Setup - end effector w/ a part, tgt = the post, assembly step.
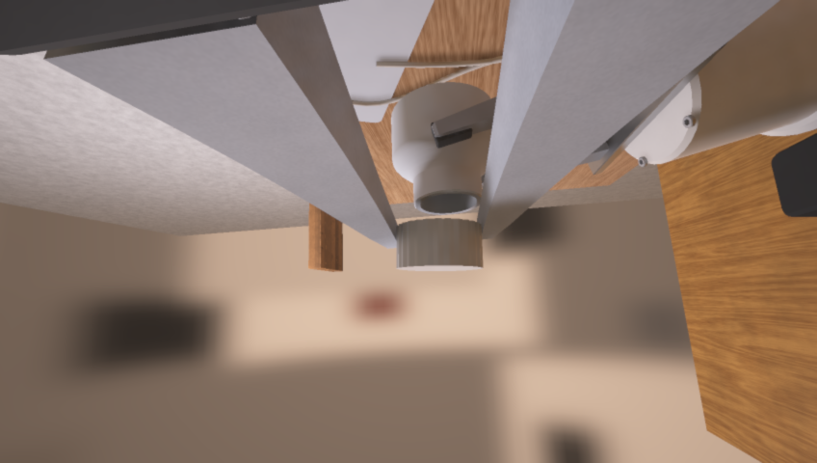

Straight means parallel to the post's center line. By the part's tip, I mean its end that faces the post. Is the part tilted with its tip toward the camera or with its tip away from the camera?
It's tilted 5.6° with its tip toward the camera.

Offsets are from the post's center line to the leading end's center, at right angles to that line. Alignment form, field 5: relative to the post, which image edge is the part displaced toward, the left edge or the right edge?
Left edge

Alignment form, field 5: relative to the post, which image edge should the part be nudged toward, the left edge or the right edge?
Right edge

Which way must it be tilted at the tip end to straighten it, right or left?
left

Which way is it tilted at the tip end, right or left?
right

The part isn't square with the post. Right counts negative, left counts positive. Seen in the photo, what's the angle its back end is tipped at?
2.8°
